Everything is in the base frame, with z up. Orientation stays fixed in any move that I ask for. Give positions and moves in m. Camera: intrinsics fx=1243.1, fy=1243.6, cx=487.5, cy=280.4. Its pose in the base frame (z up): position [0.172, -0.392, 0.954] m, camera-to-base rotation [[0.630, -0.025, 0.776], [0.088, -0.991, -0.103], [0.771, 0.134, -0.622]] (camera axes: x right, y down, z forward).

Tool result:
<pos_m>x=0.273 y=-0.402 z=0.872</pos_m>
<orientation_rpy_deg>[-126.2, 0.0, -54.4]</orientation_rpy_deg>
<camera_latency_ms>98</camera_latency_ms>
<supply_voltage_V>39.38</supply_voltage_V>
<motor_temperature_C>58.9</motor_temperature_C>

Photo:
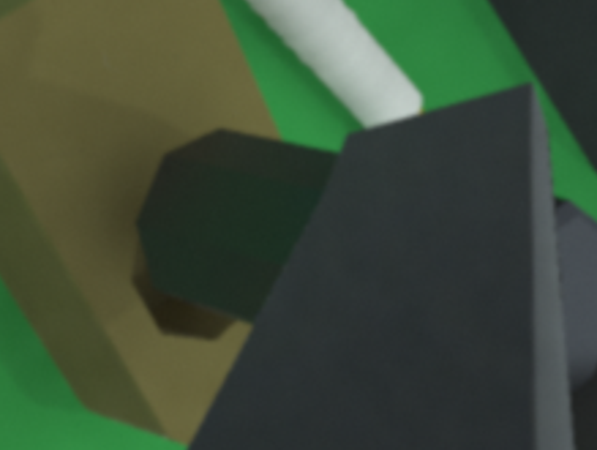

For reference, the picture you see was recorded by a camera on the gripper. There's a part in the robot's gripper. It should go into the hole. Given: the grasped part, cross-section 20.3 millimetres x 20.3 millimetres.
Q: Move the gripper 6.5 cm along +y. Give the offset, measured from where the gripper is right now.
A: x=0.000 y=0.065 z=0.000
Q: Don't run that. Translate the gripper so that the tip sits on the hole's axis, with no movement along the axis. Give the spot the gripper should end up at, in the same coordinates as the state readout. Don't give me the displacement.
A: x=0.279 y=-0.408 z=0.872
